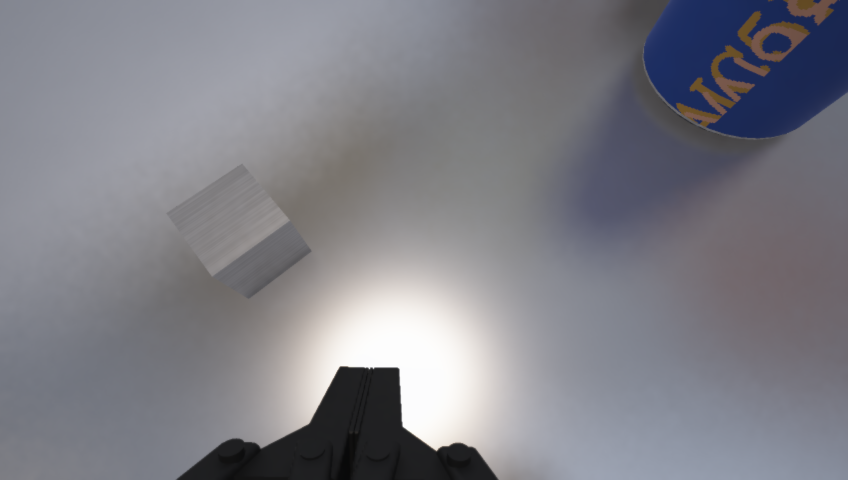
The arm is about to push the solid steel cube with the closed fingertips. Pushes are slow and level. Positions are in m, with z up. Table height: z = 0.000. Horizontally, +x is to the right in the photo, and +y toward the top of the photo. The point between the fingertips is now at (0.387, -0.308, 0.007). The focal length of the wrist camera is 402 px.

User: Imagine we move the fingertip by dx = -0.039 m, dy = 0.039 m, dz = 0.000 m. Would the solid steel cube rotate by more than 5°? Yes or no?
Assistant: Yes
